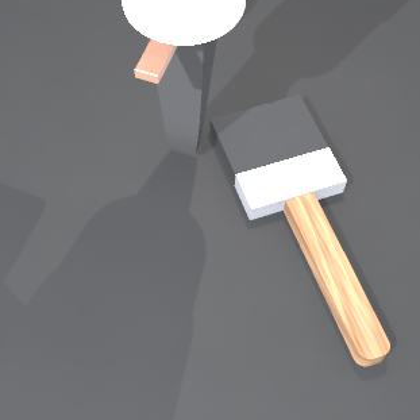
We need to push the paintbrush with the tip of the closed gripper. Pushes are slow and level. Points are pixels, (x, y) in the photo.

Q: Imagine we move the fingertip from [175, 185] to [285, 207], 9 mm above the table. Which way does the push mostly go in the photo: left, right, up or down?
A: right

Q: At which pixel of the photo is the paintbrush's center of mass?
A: [295, 194]

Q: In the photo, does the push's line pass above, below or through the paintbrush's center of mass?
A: Below it

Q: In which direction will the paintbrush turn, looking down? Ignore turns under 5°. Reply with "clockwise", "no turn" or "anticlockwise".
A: anticlockwise
